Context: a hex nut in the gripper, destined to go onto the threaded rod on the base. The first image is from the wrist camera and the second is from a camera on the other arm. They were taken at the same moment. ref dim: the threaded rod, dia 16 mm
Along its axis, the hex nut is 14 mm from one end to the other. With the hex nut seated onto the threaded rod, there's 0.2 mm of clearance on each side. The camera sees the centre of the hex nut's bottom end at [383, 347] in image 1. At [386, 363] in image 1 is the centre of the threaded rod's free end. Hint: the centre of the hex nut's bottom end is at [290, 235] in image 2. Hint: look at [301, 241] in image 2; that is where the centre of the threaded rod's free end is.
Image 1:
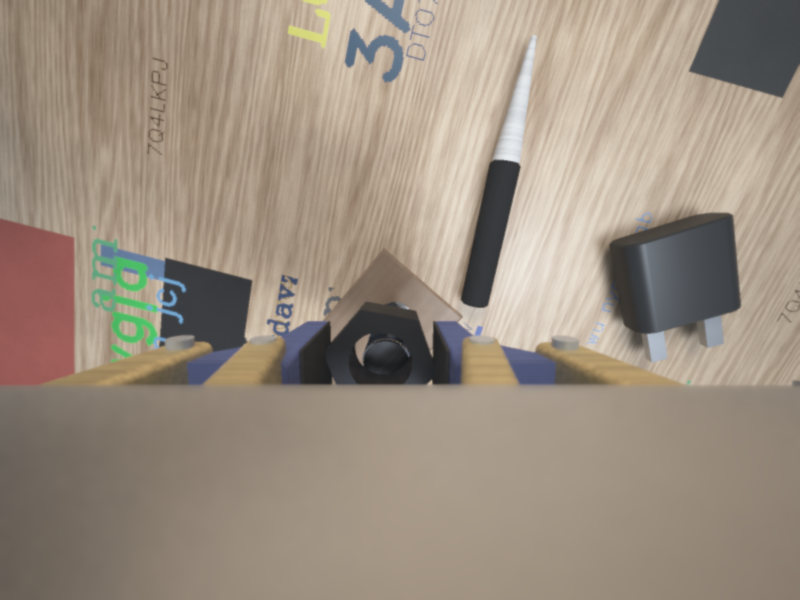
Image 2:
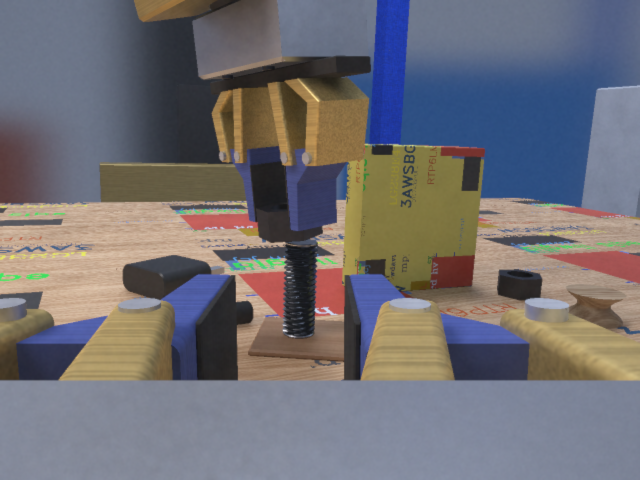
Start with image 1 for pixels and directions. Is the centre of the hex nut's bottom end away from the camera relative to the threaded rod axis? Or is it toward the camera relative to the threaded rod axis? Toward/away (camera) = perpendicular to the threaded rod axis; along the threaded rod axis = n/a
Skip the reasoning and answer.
Toward
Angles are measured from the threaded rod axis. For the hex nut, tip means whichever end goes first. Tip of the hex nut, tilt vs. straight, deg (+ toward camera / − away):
-7°
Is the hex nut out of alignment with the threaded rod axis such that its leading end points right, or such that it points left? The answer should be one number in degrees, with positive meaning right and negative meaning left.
-1
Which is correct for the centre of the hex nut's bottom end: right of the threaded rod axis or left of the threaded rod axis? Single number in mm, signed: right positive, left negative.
-1.9
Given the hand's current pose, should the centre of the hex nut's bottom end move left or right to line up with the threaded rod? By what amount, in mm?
1.9 mm right
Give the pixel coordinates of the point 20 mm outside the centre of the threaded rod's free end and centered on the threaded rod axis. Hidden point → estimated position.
[379, 398]
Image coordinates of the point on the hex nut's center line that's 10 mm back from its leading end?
[381, 358]
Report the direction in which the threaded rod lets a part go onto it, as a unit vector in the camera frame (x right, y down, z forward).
[0.04, -0.26, 0.97]
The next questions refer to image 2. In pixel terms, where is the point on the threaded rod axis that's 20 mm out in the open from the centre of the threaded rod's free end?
[302, 198]
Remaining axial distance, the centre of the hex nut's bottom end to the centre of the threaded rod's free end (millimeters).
3.3 mm
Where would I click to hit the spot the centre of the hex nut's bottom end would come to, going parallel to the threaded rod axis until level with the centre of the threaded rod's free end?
[290, 242]
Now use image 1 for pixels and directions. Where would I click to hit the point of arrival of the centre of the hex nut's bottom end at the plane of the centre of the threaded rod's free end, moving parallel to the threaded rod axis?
[384, 343]
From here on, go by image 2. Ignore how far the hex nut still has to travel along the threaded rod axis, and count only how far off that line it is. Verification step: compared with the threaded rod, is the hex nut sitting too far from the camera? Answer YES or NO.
NO
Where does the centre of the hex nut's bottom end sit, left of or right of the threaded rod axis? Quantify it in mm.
5.0 mm left
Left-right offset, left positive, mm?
5.0 mm
